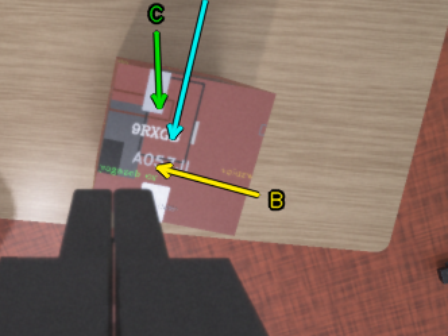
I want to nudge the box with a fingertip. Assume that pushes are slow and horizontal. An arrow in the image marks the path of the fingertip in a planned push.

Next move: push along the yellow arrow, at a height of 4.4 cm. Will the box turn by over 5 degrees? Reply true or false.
true
